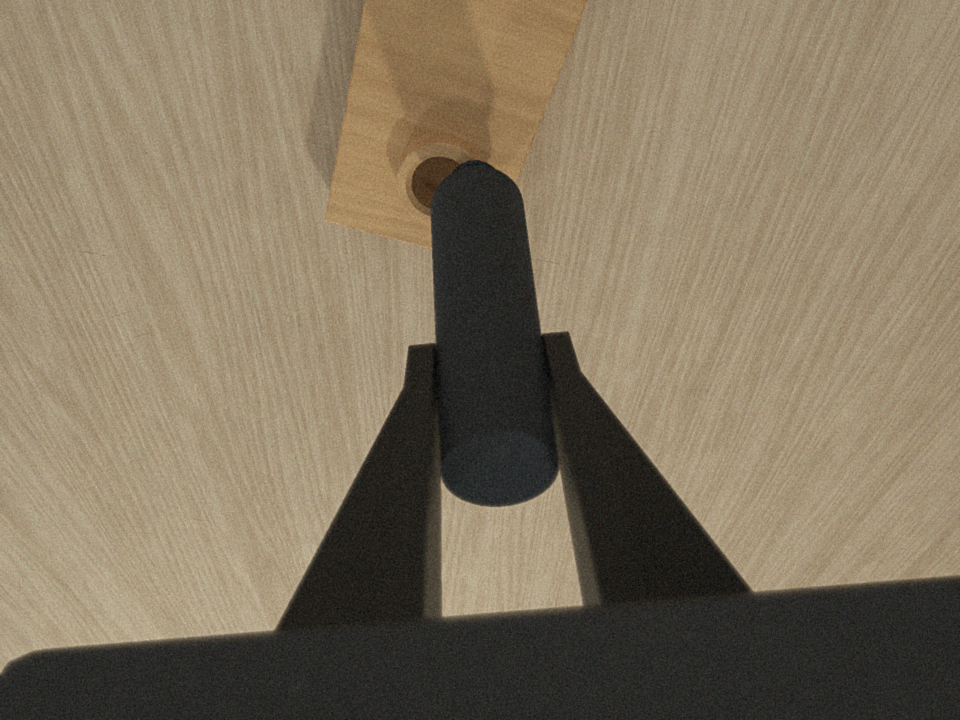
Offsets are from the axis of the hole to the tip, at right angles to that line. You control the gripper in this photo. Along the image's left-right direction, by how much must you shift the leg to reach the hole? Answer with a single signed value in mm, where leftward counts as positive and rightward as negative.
+10.0 mm
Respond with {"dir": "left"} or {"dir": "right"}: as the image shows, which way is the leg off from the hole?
{"dir": "right"}
